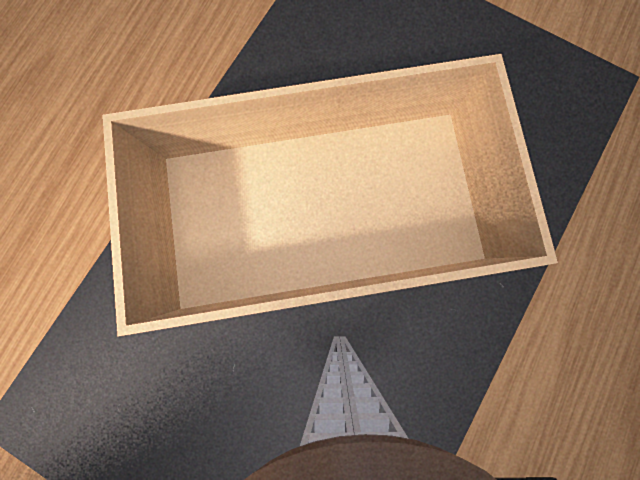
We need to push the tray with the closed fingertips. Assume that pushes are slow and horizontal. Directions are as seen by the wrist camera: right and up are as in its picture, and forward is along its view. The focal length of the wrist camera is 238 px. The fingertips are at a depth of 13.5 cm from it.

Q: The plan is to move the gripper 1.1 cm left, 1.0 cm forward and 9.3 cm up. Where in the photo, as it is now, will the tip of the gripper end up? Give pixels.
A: (320, 184)

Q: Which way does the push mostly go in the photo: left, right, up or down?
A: up

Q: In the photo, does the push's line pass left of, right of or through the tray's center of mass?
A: Through it

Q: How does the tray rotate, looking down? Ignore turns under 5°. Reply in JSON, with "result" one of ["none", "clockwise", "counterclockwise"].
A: {"result": "none"}
